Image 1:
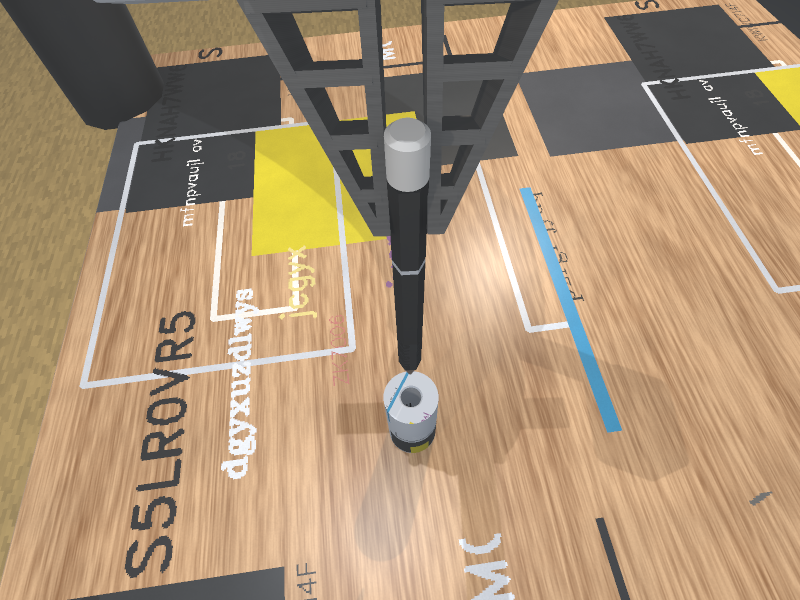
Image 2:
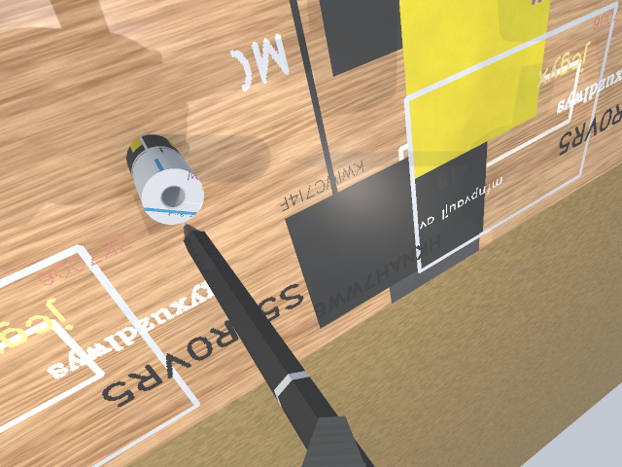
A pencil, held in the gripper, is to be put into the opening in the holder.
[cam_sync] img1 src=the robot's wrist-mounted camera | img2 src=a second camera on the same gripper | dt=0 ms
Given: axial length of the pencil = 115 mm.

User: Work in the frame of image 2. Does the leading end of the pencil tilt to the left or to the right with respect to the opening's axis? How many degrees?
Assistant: Left, 3°
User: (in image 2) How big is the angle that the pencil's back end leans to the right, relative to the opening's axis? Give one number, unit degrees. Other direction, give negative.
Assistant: +3
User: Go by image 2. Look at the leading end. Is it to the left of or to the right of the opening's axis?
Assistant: Left
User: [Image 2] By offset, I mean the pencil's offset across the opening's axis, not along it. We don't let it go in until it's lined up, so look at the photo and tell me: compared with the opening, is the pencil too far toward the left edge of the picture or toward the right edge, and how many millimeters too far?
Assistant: Toward the left edge, 1.0 mm
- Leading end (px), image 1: (410, 374)
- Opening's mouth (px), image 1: (410, 396)
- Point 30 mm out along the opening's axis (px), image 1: (409, 367)
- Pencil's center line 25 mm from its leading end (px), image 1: (409, 347)
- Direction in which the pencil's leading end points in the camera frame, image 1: [0.02, 0.48, 0.88]
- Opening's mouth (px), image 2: (174, 197)
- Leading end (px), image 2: (184, 223)
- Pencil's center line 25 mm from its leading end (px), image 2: (208, 259)
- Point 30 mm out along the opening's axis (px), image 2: (194, 234)
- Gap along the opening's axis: 21.1 mm
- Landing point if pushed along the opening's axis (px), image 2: (171, 198)
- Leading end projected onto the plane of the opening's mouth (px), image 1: (411, 394)
